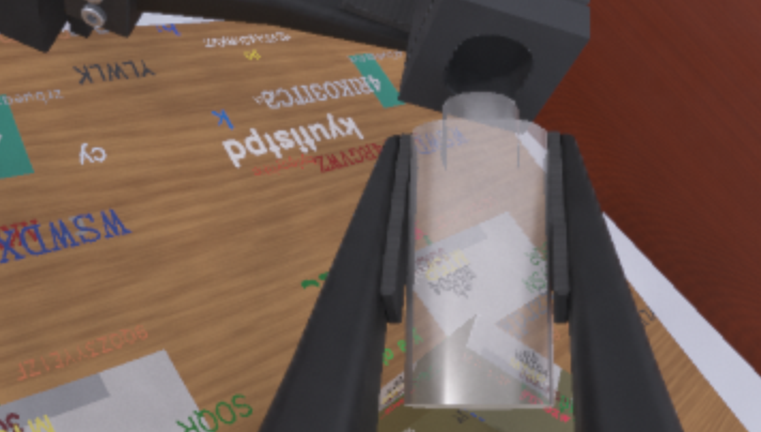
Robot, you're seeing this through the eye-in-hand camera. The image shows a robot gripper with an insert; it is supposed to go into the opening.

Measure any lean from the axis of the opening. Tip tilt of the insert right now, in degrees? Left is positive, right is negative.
+5°
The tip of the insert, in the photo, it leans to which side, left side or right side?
left
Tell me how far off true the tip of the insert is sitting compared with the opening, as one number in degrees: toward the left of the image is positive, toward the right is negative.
5°
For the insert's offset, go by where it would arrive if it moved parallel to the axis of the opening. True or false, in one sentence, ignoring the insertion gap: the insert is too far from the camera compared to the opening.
True, it is too far from the camera.
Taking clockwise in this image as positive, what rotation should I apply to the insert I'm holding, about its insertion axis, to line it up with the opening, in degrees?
+21°
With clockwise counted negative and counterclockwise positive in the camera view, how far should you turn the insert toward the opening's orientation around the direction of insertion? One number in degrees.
-21°
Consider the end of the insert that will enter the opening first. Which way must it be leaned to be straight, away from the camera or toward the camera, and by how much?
Away from the camera, 13°
